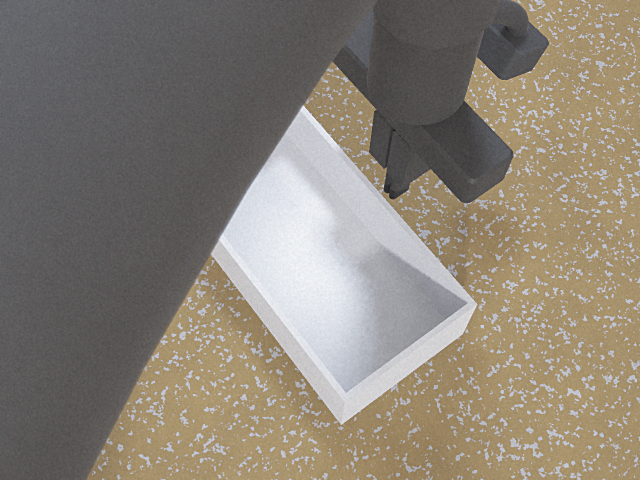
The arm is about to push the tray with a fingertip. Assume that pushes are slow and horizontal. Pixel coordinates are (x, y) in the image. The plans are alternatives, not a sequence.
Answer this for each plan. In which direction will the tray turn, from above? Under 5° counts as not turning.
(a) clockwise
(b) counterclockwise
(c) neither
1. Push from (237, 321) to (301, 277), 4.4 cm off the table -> b
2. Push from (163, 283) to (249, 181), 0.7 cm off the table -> a
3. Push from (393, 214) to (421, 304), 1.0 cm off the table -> a
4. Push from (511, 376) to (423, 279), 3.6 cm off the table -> b
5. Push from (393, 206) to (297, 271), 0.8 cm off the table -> c
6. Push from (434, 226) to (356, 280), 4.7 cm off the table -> a
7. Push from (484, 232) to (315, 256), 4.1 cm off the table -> a
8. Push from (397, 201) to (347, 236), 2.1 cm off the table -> c
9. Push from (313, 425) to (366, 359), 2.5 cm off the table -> b
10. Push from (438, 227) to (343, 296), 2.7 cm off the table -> a
